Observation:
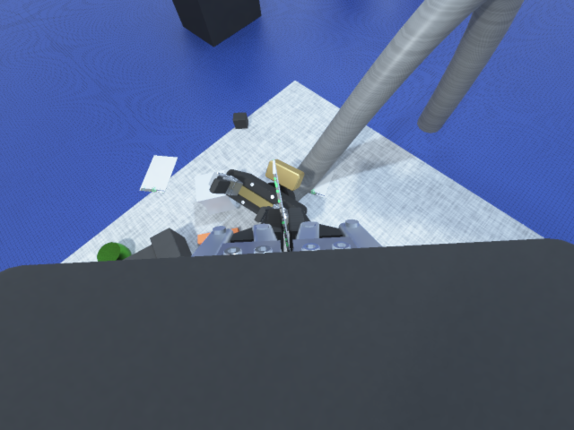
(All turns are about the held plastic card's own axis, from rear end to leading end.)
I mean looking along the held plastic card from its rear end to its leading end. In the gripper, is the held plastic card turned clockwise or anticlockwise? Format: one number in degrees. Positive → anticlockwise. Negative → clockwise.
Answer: 6.8
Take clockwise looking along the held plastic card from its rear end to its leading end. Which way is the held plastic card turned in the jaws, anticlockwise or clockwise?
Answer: anticlockwise
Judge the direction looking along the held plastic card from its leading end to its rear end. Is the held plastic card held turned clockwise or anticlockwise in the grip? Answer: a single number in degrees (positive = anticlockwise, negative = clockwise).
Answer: -6.8
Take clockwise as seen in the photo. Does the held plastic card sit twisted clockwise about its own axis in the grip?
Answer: no
